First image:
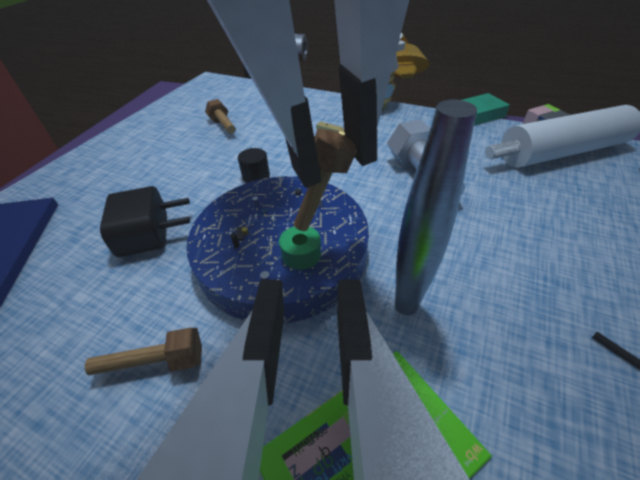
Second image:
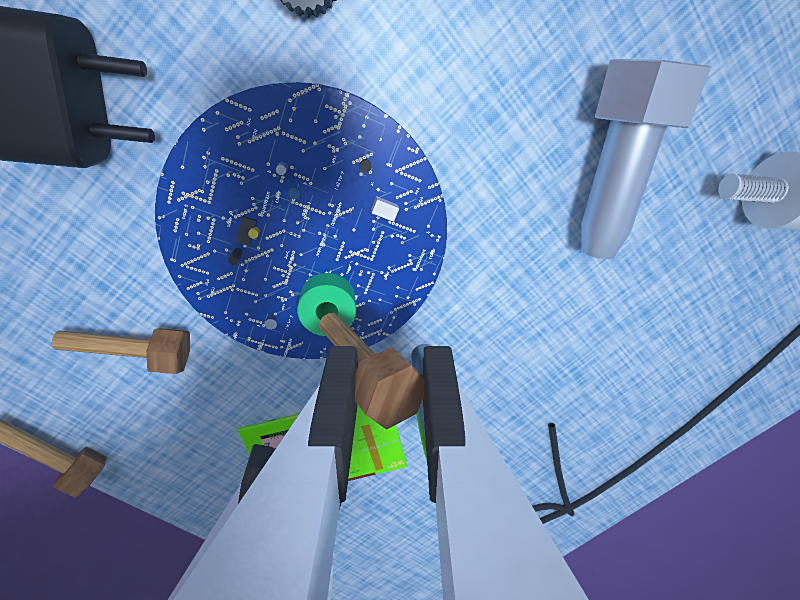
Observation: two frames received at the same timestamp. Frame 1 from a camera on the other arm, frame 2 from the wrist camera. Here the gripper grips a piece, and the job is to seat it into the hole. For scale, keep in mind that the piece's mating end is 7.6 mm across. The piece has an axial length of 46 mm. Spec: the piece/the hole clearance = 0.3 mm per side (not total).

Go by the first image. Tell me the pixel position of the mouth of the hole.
(299, 239)
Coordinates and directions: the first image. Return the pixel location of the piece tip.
(300, 226)
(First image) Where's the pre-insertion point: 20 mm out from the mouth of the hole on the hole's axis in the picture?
(296, 208)
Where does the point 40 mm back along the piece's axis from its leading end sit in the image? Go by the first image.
(331, 152)
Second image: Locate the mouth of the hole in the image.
(326, 311)
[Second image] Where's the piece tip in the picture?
(329, 323)
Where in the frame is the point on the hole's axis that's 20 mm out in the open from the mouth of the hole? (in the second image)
(324, 341)
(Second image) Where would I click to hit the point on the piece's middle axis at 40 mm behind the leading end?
(387, 386)
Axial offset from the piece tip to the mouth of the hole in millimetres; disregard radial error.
8.3 mm
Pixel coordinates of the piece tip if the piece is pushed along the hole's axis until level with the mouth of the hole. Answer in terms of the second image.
(330, 311)
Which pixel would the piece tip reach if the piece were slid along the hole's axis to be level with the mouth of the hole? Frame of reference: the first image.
(302, 238)
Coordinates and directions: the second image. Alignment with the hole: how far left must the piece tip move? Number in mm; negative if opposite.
1.2
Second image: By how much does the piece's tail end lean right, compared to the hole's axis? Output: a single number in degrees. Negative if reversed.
24
